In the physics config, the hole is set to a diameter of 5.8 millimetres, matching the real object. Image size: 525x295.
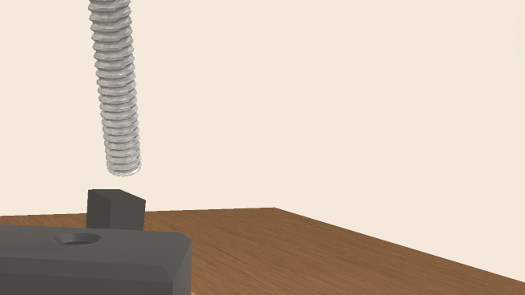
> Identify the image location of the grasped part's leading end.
[124, 167]

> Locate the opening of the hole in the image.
[77, 238]

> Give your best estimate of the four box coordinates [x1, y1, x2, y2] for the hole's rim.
[59, 234, 95, 243]

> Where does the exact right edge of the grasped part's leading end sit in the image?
[141, 166]

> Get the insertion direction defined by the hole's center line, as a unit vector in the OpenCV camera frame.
[-0.01, 0.99, 0.16]

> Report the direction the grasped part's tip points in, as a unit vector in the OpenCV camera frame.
[0.02, 0.79, 0.62]

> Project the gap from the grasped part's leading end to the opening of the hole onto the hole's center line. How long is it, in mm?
12.8 mm

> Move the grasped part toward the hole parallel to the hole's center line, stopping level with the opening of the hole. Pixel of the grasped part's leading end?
[125, 254]

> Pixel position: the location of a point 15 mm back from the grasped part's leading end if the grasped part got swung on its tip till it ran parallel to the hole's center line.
[123, 58]

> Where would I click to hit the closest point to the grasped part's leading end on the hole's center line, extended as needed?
[75, 161]

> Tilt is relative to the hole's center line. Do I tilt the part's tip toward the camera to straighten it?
Yes.

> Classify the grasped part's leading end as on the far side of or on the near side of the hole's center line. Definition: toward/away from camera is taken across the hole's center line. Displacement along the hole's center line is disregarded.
near side

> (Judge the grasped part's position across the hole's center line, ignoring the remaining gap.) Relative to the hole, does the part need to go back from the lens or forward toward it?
Back from the lens, 10.7 mm.

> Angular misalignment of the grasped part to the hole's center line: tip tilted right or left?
right

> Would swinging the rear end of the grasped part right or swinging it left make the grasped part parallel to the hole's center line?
right
